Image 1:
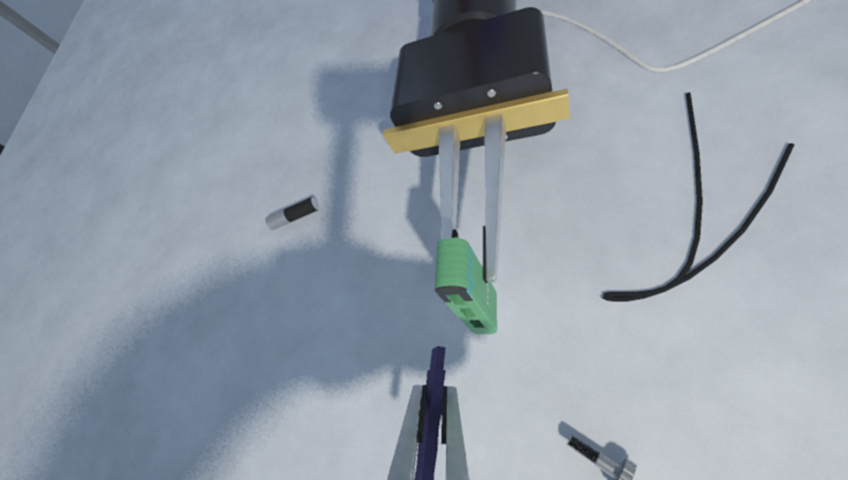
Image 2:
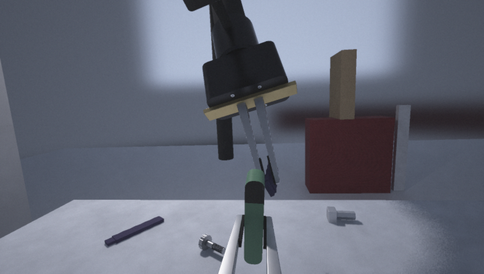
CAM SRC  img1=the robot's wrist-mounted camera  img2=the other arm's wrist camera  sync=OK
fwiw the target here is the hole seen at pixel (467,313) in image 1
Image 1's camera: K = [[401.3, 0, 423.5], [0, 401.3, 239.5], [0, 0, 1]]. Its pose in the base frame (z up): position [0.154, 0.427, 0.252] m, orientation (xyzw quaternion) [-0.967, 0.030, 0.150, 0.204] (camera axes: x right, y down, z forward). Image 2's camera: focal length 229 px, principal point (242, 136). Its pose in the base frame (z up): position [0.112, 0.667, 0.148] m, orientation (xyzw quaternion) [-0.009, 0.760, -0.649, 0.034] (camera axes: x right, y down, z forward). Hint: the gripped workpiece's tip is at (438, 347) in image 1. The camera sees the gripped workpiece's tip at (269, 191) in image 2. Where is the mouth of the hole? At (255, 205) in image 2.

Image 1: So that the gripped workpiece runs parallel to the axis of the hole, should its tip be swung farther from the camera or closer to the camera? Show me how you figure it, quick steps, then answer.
If it were straight, the gripped workpiece would be seen about 77° from end-on
It's seen about 81° from end-on
Its tail end leans 81 - 77 = 4° farther from the camera, so its tip points closer to the camera
Answer: farther
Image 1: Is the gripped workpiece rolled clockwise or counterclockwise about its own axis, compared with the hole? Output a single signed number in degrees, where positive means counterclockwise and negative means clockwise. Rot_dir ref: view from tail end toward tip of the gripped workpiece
-33
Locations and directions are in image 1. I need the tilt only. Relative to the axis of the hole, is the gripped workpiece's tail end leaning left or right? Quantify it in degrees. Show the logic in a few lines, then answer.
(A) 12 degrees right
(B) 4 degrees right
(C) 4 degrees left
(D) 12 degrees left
Tip at (438, 347)
50 mm back along its center line: (425, 466)
If it were straight, that would be at (432, 467)
The difference has a component of 7.7 px left
At about 2.35 px/mm, that's 7.7 / 2.35 = 3.3 mm
Its tail end leans asin(3.3 / 50) = 4° that way, so its tip points right
Answer: C
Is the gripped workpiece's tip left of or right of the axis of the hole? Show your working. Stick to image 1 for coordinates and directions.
Tip at (438, 347), hole at (467, 313)
Gap along the axis ≈ 18.5 mm
Pushed straight in, it lands at (440, 310)
Its miss has a component of 27.0 px left
Scale that way ≈ 2.0 px/mm
Offset = 27.0 / 2.0 = 13.5 mm
Answer: left
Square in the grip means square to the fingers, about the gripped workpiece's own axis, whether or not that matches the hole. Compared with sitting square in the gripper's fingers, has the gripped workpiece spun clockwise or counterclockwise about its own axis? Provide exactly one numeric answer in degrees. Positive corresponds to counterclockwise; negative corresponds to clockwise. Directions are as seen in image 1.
-14
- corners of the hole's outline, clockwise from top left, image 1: (458, 308), (469, 308), (476, 317), (465, 317)
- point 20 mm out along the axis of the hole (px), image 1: (466, 353)
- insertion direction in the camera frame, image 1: [0.07, -0.88, 0.47]
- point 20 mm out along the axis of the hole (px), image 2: (256, 194)
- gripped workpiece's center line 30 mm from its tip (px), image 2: (271, 179)
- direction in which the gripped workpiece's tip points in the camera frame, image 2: [-0.18, 0.19, -0.96]
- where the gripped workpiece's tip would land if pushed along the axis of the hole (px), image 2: (269, 201)
